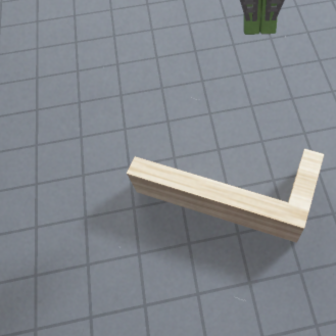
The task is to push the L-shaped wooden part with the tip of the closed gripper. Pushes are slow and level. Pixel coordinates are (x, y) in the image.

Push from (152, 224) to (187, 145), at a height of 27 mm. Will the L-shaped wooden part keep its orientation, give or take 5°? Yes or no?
No

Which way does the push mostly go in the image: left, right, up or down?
up
